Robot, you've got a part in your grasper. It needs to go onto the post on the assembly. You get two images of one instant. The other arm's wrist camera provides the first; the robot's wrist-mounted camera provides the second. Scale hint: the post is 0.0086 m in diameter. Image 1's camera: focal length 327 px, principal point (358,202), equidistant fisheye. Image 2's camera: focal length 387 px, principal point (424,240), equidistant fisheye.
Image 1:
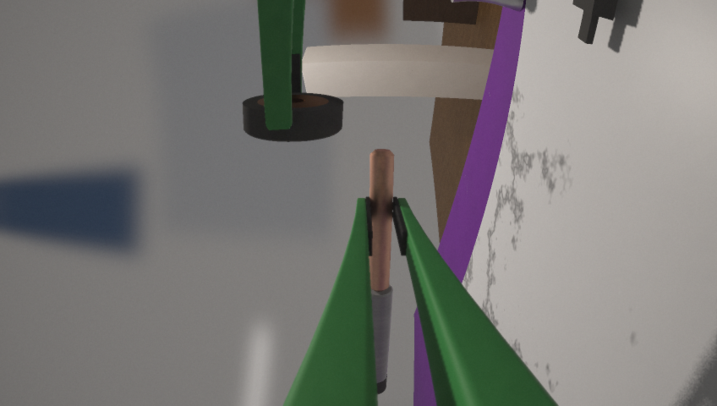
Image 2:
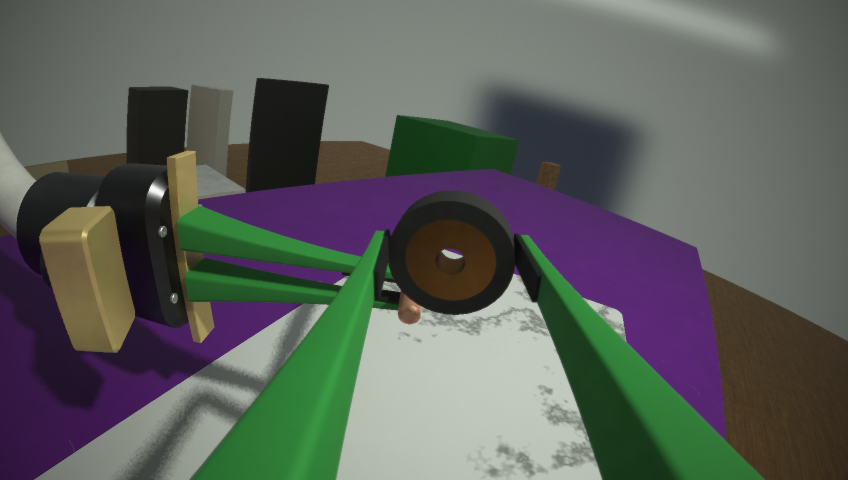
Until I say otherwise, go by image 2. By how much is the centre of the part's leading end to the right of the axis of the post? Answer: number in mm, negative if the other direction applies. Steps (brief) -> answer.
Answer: Leading end at (454,246), post at (409,317)
Gap along the axis ≈ 7.4 mm
Pushed straight on, it lands at (452,237)
Its miss has a component of 45.4 px right
Scale that way ≈ 2.81 px/mm
Offset = 45.4 / 2.81 = 16.2 mm
Answer: +16.2
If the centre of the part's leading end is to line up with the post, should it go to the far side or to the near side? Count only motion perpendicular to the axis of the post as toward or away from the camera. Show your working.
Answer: Image 2: leading end at (454,246), post at (409,317)
Image 1: leading end at (292,127), post at (382,150)
Let g be the gap along the axis, d the offset away from image 2's camera, and s the offset to the right in image 2
s ≈ 16.1 mm
In image 2 it looks -23.4 mm out along the axis: 0.56 g + 0.82 d - 0.08 s = -23.4
In image 1 it looks 8.7 mm out along the axis: 0.99 g + 0.04 d + 0.16 s = 8.7
Solving: g = 7.5 mm, d = -32.1 mm
Answer: far side
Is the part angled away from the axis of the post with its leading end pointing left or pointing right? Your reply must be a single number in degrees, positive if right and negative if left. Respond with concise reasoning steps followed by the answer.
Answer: Leading end at (454,246)
10 mm back along its center line: (450,261)
If it were straight, that would be at (456,260)
The difference has a component of 5.9 px left
At about 3.35 px/mm, that's 5.9 / 3.35 = 1.8 mm
Its tail end leans asin(1.8 / 10) = 10° that way, so its leading end points right
Answer: +10
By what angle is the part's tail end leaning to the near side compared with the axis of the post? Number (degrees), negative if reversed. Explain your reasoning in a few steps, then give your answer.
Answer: If it were straight, the part would be seen about 24° from end-on
It's seen about 27° from end-on
Its tail end leans 27 - 24 = 3° to the far side, so its leading end points to the near side
Answer: -3
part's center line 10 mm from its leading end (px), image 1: (292,102)
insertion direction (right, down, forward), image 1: [0.00, 0.95, 0.32]
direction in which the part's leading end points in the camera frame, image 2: [0.18, -0.42, 0.89]
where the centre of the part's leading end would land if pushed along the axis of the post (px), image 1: (293,146)
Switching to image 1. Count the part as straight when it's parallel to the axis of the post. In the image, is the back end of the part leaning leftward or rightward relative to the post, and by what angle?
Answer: Rightward, 3°
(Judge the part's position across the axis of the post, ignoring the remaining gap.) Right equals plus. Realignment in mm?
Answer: 33.0 mm
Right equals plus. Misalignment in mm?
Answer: -33.0 mm
